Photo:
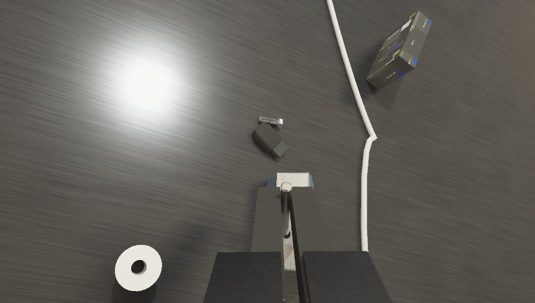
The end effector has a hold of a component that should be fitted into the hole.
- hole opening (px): (286, 234)
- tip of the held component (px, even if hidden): (284, 231)
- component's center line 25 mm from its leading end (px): (285, 214)
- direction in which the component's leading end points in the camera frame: [0.03, 0.58, 0.82]
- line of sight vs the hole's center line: 9 degrees
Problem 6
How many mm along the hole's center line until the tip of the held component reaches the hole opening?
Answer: Hard to tell from nearly end-on: roughly 1 to 24 mm. A look from the side would help.
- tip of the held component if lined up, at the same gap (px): (284, 233)
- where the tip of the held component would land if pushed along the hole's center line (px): (285, 232)
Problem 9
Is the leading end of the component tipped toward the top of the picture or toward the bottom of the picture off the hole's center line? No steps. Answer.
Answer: down
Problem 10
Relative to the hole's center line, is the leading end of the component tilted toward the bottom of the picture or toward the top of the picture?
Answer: down
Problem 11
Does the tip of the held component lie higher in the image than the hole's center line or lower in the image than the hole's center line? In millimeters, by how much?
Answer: higher, 0.8 mm
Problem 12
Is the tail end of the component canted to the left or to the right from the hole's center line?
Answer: right
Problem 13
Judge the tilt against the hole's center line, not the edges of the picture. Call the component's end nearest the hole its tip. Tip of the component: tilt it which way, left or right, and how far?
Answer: 8° to the right
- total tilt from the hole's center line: 18 degrees
